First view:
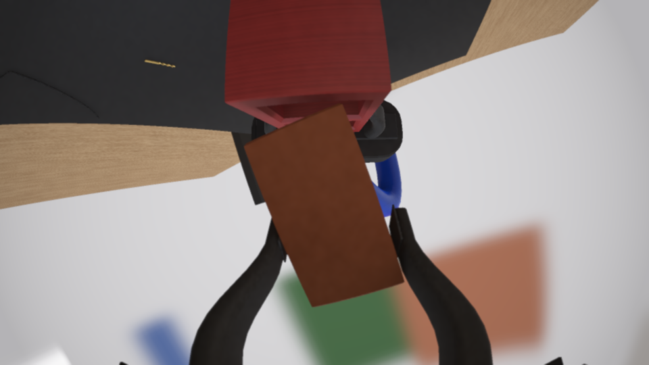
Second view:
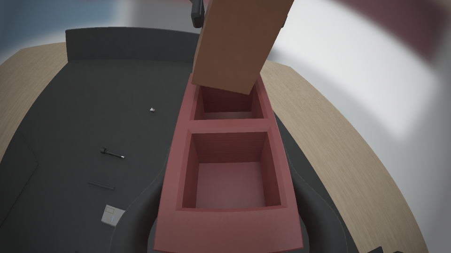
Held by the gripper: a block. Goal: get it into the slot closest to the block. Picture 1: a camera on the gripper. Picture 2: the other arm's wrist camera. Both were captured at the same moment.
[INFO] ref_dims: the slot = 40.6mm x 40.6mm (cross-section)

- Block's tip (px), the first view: (301, 127)
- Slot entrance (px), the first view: (318, 112)
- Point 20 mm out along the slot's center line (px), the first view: (319, 156)
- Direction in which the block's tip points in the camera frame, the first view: [-0.36, -0.93, -0.07]
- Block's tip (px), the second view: (218, 74)
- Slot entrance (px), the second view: (228, 95)
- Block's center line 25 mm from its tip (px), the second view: (230, 41)
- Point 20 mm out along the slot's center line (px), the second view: (227, 68)
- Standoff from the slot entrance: 8.2 mm
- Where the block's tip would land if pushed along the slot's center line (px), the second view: (219, 84)
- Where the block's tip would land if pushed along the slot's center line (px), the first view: (301, 107)

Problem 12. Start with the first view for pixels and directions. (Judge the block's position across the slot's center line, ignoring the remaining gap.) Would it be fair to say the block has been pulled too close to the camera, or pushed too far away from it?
pulled

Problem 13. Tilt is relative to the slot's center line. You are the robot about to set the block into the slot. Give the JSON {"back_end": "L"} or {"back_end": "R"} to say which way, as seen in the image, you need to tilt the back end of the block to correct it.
{"back_end": "L"}

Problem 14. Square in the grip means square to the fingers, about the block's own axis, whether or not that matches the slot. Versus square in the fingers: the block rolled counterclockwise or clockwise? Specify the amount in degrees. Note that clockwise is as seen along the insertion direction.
Counterclockwise, 5°

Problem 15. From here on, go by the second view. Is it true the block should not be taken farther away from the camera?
Yes

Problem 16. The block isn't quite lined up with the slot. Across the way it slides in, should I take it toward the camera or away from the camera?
toward
